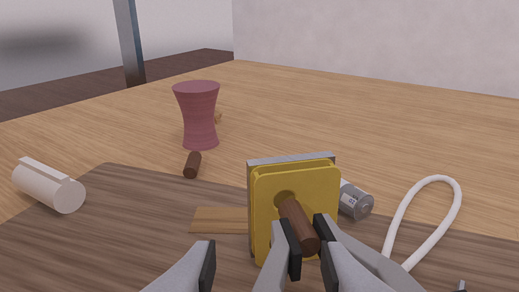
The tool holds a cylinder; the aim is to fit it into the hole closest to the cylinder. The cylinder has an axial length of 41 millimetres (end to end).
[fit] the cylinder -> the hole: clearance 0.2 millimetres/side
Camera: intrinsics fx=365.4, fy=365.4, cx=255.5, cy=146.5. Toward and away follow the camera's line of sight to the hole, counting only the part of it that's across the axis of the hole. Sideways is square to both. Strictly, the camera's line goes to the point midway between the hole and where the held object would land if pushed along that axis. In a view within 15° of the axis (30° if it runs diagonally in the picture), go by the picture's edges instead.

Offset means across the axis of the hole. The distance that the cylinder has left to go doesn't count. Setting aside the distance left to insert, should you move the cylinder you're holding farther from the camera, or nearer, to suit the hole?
Farther

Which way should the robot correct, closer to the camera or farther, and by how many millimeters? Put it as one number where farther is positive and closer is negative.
+1.8 mm

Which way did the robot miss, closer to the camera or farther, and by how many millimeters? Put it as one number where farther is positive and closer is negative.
-1.8 mm
